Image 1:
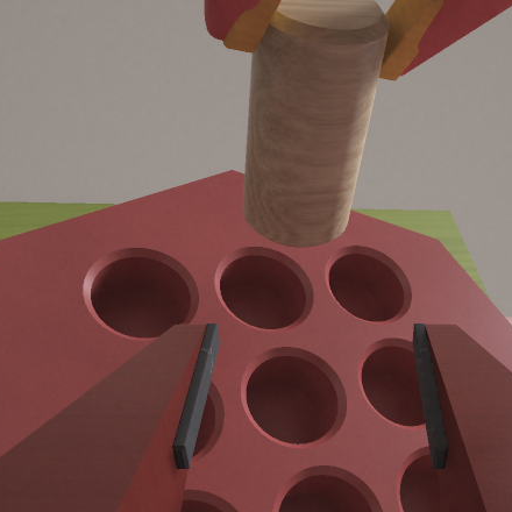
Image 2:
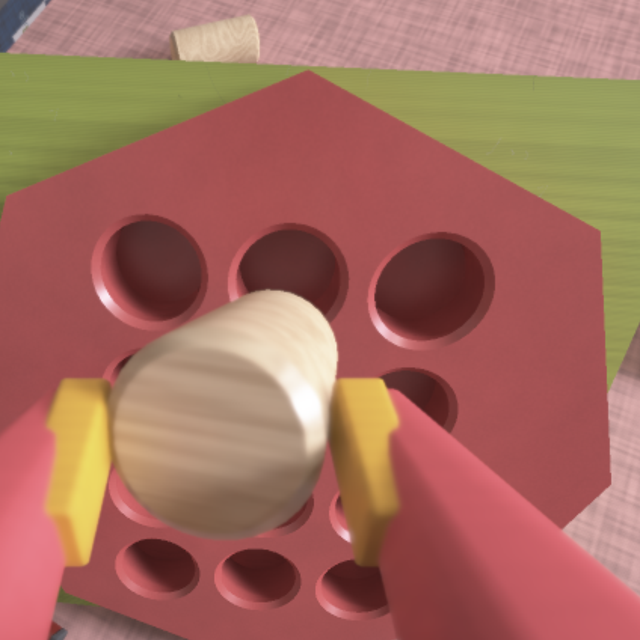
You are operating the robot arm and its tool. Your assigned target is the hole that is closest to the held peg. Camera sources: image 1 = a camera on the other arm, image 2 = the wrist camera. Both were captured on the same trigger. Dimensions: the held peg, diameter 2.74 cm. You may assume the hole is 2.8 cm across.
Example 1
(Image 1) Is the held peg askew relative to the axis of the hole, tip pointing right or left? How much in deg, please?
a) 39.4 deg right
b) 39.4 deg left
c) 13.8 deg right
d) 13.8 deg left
c
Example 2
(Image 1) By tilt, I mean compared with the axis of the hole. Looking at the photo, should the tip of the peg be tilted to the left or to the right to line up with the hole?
To the left.
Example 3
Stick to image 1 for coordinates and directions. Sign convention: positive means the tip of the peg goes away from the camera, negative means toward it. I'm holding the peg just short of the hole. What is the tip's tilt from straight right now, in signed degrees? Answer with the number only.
-5.8
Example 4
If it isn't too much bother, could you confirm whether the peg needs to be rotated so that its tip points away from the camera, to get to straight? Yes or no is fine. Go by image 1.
Yes
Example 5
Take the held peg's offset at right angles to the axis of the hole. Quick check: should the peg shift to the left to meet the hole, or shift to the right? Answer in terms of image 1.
It should shift to the right.
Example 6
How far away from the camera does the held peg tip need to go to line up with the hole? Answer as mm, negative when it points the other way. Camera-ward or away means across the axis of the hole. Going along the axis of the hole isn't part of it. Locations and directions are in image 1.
4.9
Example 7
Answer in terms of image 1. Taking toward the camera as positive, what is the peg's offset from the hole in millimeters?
4.9 mm
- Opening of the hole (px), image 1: (265, 287)
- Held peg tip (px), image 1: (295, 217)
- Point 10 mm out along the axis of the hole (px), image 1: (274, 269)
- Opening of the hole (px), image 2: (287, 284)
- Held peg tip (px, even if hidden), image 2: (270, 355)
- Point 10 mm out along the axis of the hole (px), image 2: (288, 297)
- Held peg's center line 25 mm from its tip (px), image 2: (249, 384)
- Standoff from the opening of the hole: 38.2 mm
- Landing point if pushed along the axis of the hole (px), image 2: (273, 296)
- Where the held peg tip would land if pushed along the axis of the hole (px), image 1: (257, 297)
